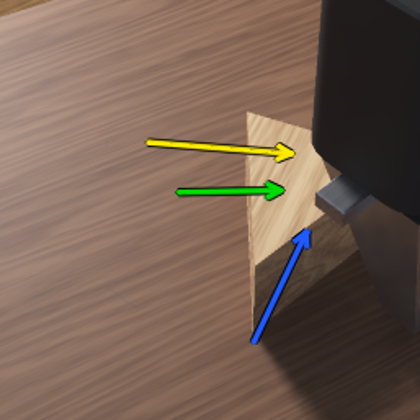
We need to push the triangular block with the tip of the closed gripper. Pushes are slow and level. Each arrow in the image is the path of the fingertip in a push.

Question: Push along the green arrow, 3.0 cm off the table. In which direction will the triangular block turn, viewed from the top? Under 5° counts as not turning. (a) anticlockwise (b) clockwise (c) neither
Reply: c
